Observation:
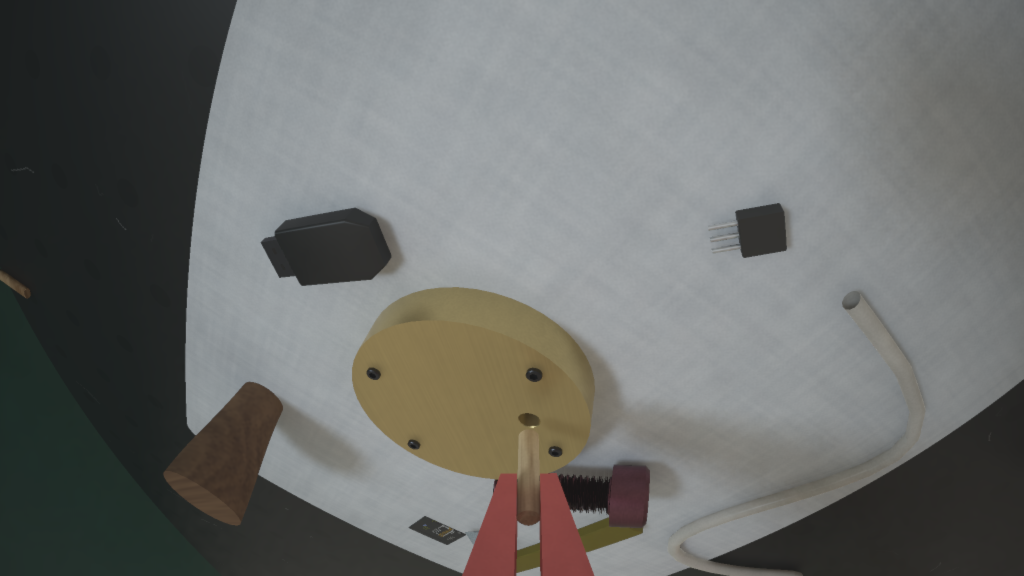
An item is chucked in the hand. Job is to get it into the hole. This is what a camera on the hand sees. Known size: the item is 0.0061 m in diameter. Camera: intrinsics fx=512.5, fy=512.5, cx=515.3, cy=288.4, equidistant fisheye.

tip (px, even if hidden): [528, 435]
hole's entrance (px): [529, 420]
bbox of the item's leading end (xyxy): [521, 429, 535, 440]
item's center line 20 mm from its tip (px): [528, 482]
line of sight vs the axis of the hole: 54°
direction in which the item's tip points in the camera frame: [0.02, -0.42, 0.91]
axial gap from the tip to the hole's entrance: 8.2 mm
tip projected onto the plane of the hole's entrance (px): [533, 414]
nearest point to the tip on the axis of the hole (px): [524, 440]
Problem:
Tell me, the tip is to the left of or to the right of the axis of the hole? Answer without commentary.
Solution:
right
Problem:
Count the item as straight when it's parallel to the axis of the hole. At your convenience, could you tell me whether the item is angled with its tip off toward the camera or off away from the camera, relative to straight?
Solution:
Away
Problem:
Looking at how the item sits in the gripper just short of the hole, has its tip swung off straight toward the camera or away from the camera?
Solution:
Its tip has swung 15° away from the camera.
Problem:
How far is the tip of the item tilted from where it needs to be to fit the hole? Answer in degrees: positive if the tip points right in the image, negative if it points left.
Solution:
-8°
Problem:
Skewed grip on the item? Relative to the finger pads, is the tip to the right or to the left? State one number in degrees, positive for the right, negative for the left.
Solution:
0
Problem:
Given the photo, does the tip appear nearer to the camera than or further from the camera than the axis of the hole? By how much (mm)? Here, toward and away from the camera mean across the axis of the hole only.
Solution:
3.6 mm nearer
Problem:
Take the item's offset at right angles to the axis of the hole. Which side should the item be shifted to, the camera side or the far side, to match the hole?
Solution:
The far side, 3.6 mm.
